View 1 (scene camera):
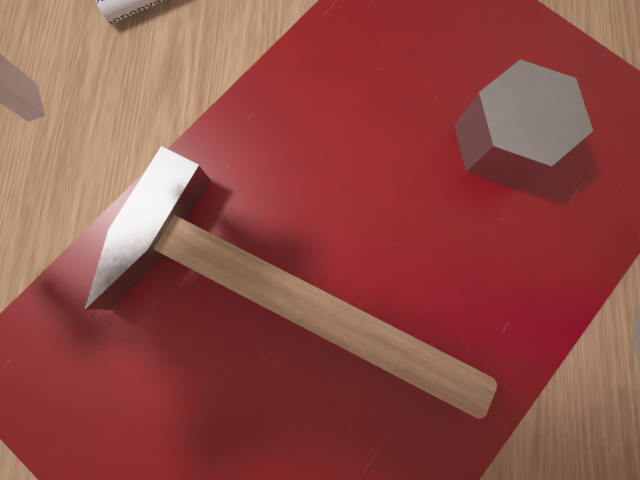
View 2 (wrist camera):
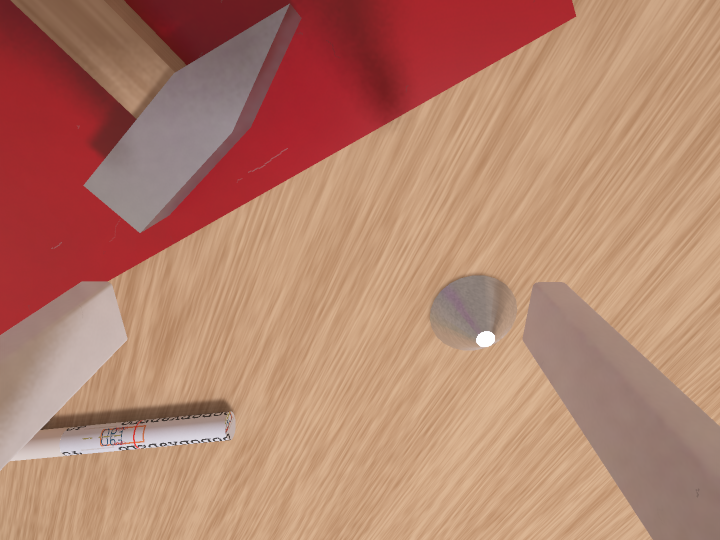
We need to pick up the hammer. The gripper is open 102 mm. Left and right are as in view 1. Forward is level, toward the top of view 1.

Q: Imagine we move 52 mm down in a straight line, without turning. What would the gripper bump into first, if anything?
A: Nothing
